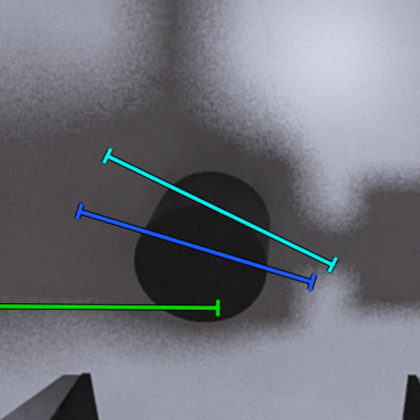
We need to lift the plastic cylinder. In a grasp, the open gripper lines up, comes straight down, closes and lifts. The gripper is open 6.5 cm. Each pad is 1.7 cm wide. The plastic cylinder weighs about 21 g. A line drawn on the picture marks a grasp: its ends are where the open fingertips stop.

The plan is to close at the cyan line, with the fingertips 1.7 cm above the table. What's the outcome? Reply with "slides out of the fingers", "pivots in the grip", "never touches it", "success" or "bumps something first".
success
